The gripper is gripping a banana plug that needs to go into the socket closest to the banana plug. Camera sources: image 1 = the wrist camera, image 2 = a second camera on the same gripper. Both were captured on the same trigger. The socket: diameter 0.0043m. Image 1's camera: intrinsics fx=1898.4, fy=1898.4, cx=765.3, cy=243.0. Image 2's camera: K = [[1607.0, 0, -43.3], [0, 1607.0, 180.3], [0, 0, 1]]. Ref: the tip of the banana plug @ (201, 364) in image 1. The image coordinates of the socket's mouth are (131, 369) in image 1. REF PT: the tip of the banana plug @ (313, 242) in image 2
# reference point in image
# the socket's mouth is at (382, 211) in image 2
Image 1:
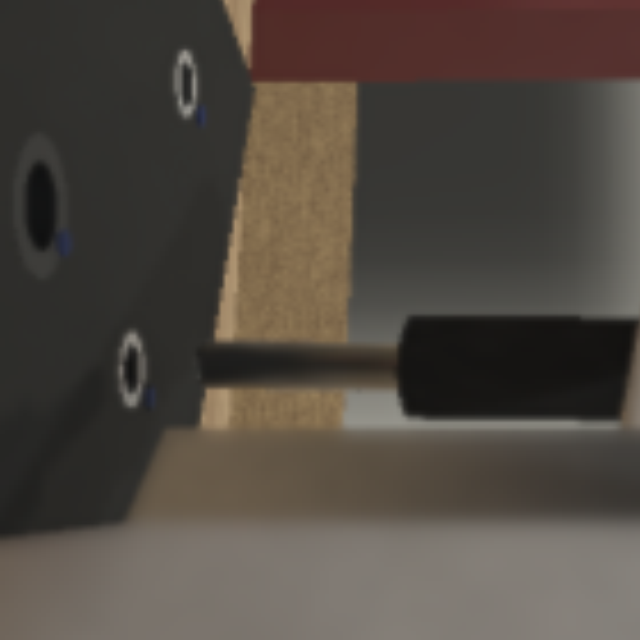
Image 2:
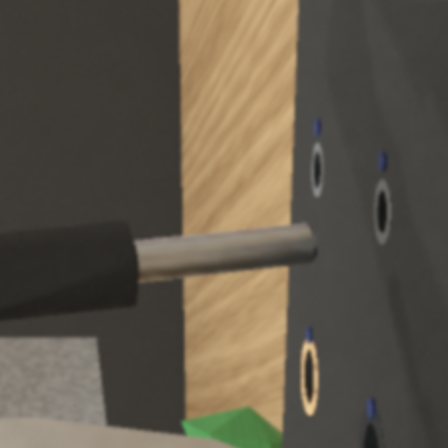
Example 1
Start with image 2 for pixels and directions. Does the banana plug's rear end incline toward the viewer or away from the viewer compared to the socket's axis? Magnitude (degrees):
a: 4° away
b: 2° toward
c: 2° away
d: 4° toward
d

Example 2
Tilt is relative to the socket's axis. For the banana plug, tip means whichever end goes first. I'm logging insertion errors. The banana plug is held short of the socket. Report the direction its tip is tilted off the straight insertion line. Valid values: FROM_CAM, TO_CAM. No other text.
FROM_CAM

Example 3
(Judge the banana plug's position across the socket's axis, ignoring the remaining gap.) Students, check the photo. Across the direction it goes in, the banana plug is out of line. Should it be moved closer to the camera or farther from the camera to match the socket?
Farther

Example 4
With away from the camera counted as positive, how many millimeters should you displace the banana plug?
1 mm

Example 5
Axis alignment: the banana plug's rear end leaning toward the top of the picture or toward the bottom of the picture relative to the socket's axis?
down

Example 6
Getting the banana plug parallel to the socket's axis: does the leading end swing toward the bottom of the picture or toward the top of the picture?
down
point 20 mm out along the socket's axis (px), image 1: (368, 366)
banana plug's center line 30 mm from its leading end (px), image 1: (556, 368)
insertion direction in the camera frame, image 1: [-1.00, 0.01, -0.01]
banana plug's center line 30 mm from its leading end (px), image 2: (5, 275)
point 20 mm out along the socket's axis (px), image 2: (175, 210)
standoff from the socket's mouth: 7 mm
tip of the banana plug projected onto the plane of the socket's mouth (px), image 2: (384, 243)
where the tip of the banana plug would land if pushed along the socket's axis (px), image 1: (119, 365)
